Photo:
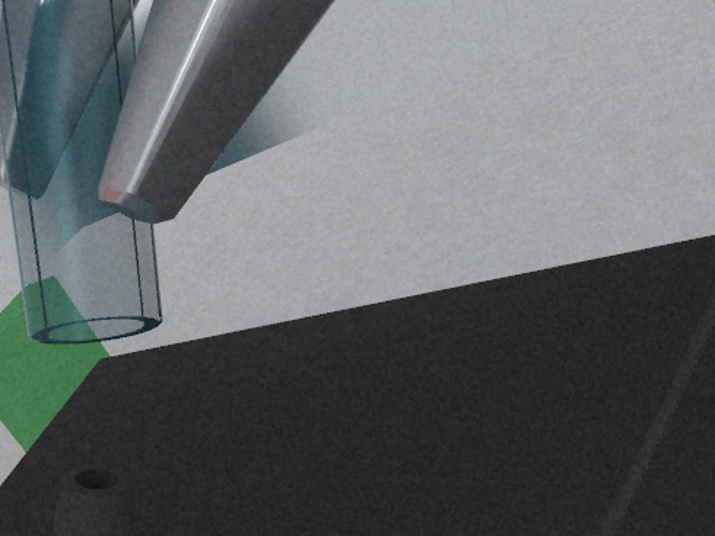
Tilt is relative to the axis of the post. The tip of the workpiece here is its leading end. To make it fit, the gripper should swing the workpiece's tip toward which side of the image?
Left
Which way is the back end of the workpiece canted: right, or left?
It's canted left.
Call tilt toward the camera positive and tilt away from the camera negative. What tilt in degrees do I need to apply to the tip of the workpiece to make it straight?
-4°
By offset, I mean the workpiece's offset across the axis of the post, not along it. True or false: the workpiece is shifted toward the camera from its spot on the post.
True
